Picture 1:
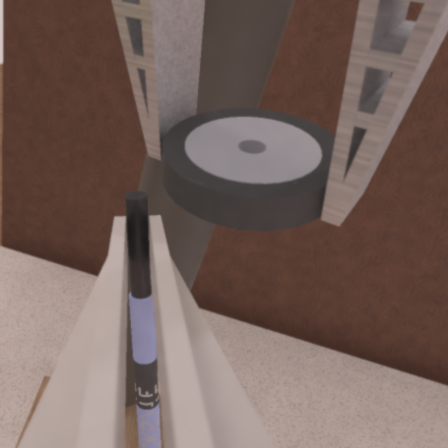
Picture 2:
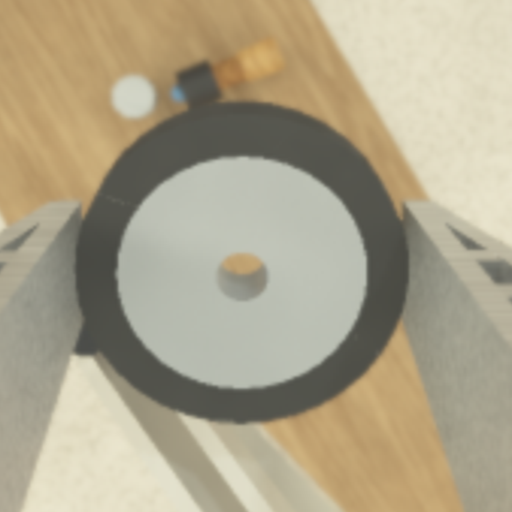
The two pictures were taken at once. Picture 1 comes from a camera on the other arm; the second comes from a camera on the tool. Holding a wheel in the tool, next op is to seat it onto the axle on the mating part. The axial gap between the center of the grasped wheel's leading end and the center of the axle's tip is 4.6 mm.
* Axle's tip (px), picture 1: (135, 195)
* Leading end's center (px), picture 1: (248, 179)
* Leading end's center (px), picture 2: (242, 251)
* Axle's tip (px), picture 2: (83, 338)
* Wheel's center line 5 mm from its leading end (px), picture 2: (242, 264)
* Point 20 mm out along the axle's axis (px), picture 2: (37, 383)
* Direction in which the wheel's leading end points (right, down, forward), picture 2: [-0.01, -0.28, 0.96]
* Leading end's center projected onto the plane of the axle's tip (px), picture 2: (246, 245)
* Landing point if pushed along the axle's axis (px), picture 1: (248, 195)
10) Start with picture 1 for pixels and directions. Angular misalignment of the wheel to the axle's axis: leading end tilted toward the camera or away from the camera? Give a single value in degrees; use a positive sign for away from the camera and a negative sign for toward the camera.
12
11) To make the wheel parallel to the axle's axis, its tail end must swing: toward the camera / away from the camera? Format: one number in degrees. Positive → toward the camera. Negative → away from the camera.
-12
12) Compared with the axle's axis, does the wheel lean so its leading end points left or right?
Left
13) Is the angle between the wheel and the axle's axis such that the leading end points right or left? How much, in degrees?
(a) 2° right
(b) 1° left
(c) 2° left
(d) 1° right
c
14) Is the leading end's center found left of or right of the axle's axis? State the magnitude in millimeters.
Right, 30 mm
